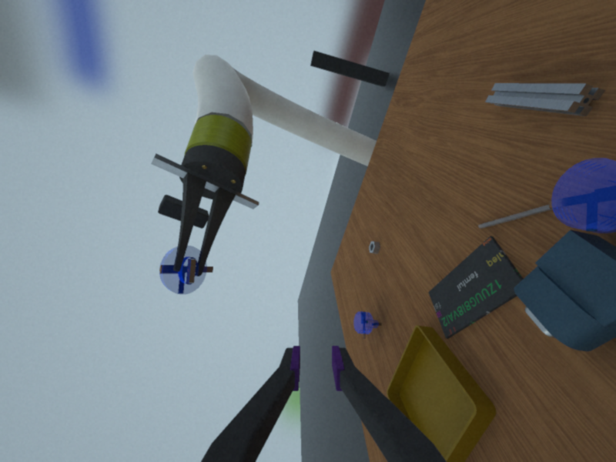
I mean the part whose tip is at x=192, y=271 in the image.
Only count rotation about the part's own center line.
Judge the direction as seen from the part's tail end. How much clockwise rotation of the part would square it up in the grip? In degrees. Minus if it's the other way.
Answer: -14.0
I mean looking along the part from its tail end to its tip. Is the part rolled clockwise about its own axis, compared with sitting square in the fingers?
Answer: yes
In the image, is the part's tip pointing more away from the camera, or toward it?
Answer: toward
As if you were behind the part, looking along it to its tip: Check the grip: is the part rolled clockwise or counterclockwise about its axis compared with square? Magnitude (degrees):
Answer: 14.0 deg clockwise
